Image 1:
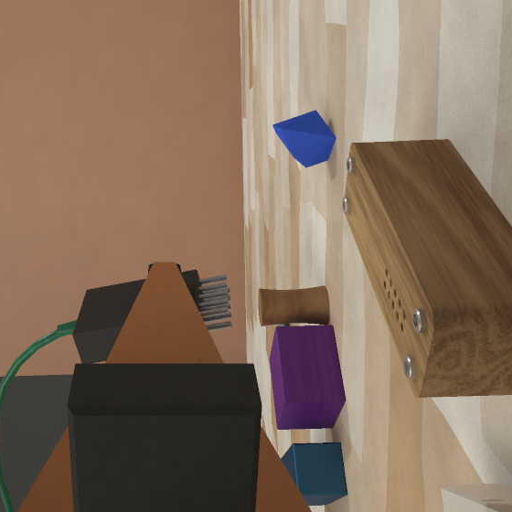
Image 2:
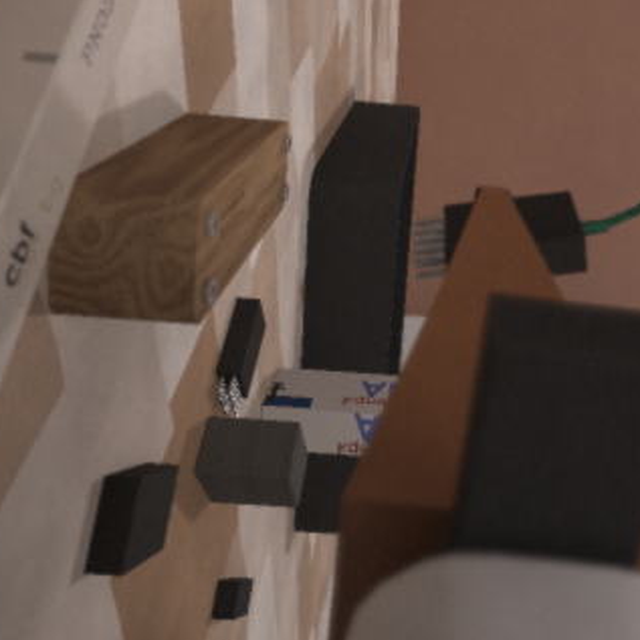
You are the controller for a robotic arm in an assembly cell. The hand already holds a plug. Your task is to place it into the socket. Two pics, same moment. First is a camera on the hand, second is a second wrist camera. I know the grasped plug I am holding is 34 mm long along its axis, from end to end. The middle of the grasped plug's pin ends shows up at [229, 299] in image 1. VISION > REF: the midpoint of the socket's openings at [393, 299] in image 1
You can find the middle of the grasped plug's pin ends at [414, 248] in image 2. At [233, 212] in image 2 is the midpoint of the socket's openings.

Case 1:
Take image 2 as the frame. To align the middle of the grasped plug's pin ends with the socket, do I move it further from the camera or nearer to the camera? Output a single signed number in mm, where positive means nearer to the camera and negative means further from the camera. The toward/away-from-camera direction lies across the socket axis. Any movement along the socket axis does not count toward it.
-1

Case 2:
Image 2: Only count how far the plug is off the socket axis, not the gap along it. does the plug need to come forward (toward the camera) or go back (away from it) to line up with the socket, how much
back, 1 mm

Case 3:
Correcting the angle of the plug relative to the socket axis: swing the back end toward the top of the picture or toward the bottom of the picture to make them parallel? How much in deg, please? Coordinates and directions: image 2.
down, 11°

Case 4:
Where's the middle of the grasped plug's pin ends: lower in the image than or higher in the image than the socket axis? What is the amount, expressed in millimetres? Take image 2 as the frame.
lower, 4 mm

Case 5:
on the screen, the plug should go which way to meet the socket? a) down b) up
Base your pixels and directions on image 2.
b

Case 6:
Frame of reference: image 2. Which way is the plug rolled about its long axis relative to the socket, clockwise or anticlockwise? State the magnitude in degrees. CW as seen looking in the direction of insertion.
anticlockwise, 11°

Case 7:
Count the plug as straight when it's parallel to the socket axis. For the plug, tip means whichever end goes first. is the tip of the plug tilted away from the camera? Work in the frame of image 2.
yes

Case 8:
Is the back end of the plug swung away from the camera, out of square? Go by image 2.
No
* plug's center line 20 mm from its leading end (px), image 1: [141, 315]
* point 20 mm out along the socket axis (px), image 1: [304, 302]
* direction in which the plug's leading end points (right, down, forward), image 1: [0.97, -0.20, -0.14]
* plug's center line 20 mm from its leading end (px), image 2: [512, 237]
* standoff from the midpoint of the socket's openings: 37 mm
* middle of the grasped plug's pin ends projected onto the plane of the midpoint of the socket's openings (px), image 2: [229, 234]
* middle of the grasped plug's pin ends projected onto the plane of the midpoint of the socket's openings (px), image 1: [398, 294]

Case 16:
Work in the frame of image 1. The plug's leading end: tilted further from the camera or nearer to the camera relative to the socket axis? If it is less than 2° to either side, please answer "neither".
nearer
